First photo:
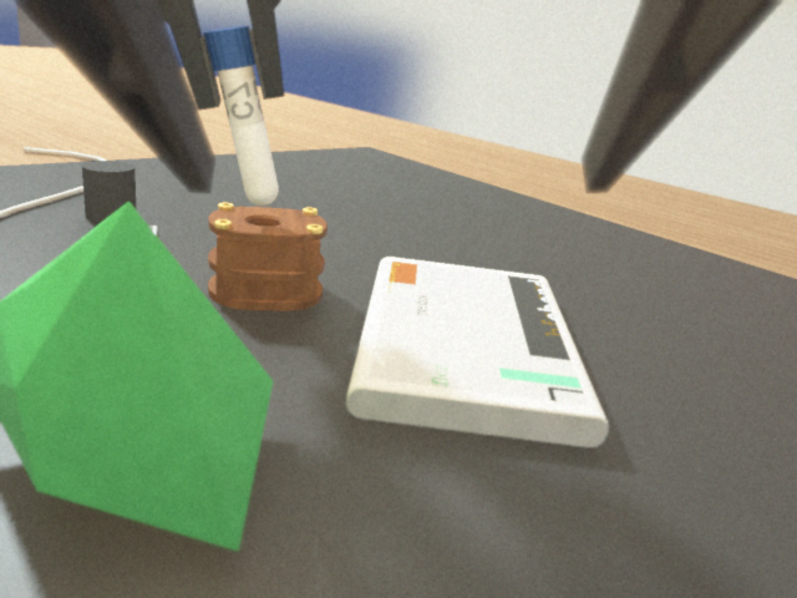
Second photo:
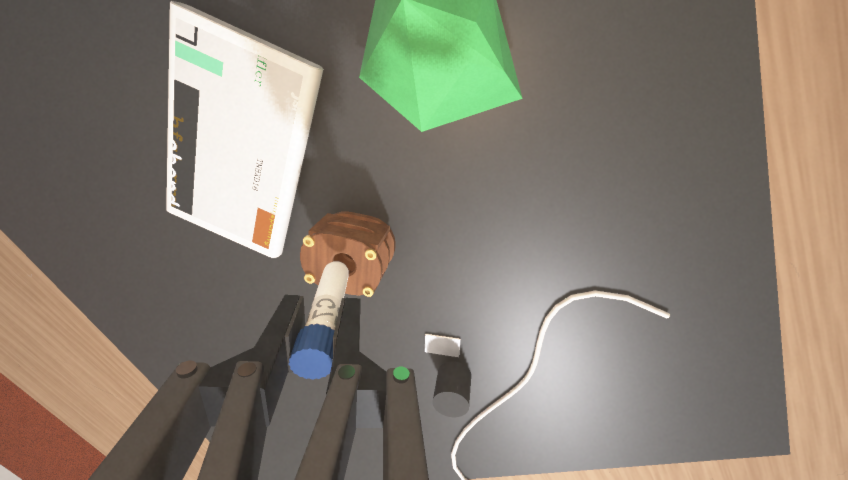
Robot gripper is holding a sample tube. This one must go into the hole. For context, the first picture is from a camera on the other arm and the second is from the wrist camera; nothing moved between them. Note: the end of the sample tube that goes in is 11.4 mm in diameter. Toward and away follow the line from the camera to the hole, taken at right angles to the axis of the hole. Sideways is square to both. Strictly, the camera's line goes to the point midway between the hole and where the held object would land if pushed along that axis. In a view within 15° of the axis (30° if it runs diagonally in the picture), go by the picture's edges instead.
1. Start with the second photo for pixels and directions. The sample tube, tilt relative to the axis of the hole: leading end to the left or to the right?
Left

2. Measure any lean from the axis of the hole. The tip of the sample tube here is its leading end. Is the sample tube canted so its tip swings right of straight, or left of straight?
Left

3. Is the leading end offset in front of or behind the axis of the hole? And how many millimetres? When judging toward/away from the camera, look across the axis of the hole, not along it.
2.4 mm in front
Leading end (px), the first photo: [265, 204]
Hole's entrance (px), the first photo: [264, 220]
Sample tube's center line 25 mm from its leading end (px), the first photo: [249, 132]
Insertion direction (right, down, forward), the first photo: [-0.11, 0.92, 0.38]
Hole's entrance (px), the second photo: [343, 264]
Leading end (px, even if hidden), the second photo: [337, 267]
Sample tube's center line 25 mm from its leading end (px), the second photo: [328, 301]
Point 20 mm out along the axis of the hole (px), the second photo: [325, 287]
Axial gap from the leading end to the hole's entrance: 6.7 mm
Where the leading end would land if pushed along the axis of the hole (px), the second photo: [343, 259]
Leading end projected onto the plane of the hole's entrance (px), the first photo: [264, 222]

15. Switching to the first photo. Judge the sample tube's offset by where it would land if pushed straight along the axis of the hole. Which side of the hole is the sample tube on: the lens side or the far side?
the lens side
